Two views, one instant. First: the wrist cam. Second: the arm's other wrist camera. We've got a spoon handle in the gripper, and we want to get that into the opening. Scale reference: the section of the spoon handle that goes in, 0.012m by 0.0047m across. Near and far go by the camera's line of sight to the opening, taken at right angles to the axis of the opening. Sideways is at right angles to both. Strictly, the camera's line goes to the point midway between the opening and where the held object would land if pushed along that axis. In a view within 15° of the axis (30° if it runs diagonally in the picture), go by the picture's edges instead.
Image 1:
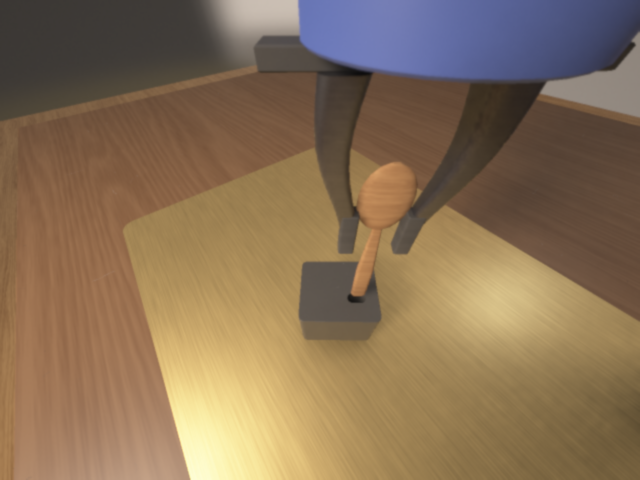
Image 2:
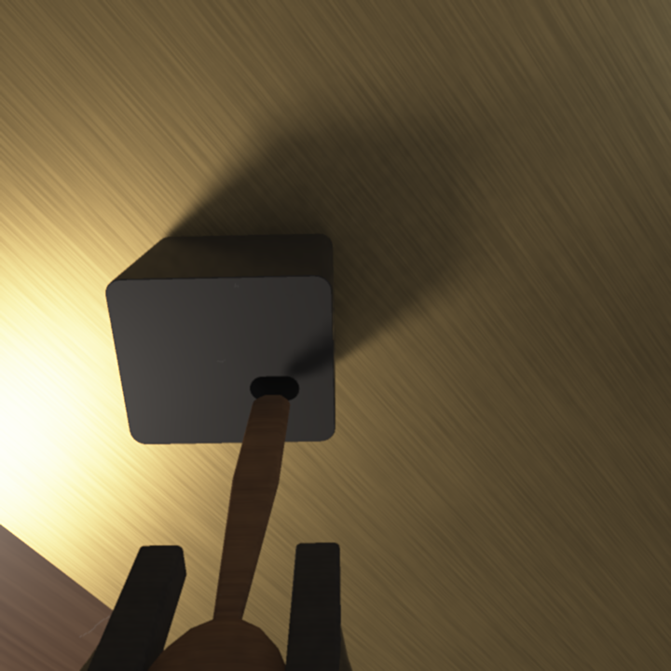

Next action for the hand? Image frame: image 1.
It's lined up and straight, so push it straight in.
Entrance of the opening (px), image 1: (356, 298)
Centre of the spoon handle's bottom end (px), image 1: (357, 294)
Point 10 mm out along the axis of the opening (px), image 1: (357, 293)
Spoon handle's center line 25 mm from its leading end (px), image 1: (361, 281)
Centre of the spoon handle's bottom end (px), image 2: (272, 399)
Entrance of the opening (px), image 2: (274, 388)
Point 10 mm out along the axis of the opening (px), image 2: (271, 403)
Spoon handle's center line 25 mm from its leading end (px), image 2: (263, 441)
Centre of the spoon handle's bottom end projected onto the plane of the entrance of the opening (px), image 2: (274, 388)
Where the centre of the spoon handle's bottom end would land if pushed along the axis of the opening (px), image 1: (356, 298)
